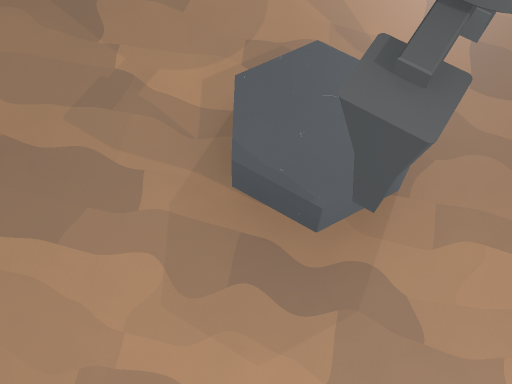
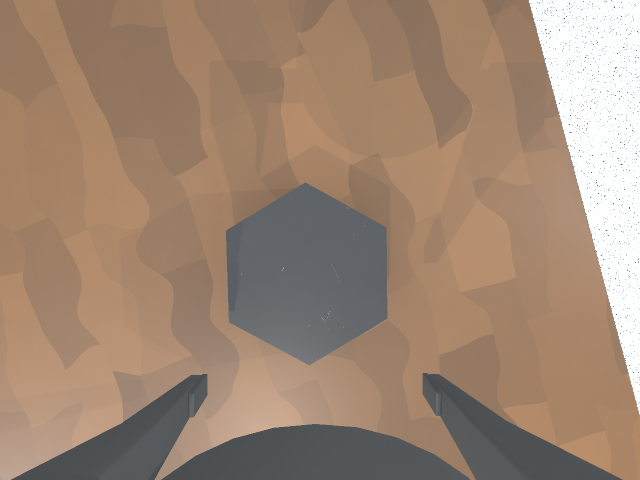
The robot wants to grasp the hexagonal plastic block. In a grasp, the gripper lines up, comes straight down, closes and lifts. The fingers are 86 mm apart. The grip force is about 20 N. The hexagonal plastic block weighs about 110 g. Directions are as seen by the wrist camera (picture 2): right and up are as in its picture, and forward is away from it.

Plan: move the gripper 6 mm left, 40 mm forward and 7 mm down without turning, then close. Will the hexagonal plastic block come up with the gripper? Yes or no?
No

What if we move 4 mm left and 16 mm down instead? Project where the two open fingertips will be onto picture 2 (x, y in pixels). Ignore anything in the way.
(197, 424) and (412, 422)

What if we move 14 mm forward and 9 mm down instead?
(217, 391) and (413, 390)
